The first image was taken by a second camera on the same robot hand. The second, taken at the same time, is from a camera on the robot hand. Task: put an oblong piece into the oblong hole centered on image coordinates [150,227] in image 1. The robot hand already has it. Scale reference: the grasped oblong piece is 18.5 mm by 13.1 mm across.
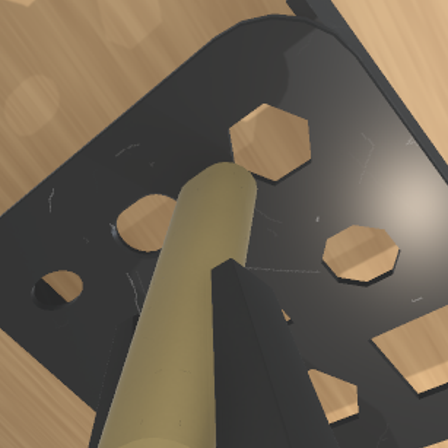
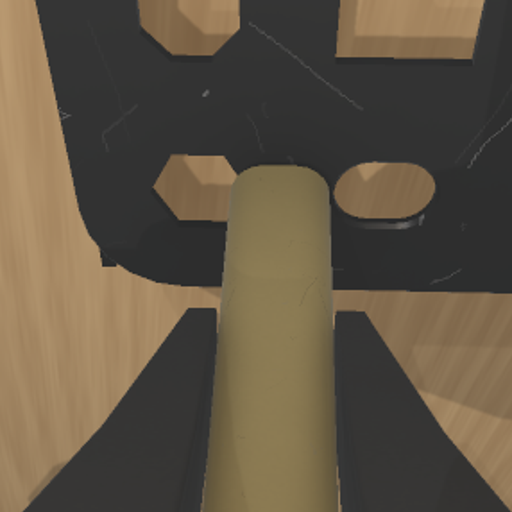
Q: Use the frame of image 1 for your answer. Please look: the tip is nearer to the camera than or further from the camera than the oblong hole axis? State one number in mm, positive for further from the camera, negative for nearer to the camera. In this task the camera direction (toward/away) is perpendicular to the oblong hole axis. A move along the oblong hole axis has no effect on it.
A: -15.9
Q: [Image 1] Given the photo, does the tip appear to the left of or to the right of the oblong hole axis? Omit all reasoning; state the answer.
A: Right
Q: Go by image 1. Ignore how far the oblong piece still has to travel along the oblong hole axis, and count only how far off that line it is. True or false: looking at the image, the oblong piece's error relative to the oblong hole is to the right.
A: True
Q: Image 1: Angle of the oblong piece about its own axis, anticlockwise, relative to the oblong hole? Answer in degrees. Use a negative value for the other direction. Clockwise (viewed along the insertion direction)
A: 0
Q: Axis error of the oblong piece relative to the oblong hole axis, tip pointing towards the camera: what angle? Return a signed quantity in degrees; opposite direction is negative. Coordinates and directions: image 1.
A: 1
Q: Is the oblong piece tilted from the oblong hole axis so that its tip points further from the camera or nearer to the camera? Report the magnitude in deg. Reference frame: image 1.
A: Nearer, 1°
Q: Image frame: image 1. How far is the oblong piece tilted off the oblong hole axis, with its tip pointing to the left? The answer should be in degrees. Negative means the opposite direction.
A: 1
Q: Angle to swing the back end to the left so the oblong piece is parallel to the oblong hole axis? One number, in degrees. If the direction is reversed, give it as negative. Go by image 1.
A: 1
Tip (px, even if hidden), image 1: [217, 192]
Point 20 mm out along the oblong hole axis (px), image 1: [130, 276]
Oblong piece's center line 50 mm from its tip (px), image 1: [180, 346]
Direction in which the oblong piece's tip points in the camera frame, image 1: [0.21, -0.63, 0.75]
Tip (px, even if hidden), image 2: [279, 192]
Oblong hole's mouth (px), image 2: [384, 196]
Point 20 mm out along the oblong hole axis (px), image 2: [391, 269]
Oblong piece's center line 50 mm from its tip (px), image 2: [273, 394]
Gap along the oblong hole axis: 1.5 mm
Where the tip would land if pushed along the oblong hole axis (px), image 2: [280, 187]
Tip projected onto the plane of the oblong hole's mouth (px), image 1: [218, 189]
